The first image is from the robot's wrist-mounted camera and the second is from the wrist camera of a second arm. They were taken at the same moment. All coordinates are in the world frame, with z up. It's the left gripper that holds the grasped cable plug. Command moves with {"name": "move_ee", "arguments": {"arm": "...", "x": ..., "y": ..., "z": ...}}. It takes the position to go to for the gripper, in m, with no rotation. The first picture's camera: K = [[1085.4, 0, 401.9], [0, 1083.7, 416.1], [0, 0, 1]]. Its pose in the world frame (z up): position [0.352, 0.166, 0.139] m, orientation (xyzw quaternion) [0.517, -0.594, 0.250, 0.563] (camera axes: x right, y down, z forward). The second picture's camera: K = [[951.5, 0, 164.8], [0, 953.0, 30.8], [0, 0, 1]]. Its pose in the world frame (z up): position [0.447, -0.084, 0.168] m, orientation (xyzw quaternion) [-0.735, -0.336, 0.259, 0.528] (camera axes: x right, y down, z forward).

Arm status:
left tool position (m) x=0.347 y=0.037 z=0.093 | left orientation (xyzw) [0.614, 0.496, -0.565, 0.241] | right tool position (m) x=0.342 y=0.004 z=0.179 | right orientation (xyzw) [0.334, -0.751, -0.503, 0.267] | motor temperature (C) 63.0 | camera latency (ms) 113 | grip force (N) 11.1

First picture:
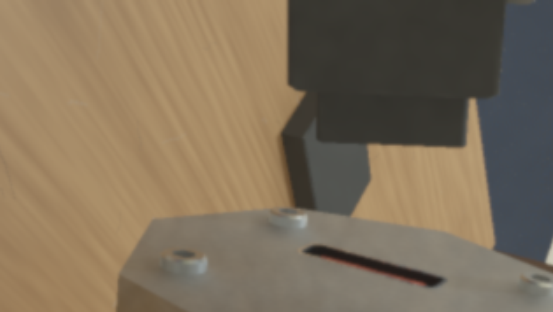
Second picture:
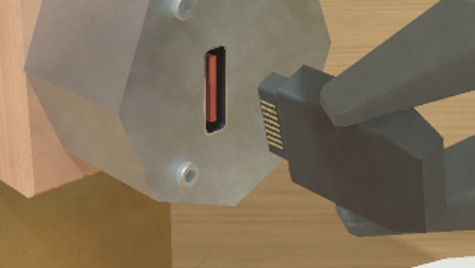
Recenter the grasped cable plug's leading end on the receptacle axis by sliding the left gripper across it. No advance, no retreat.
{"name": "move_ee", "arguments": {"arm": "left", "x": 0.347, "y": 0.037, "z": 0.093}}
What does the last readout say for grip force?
11.1 N
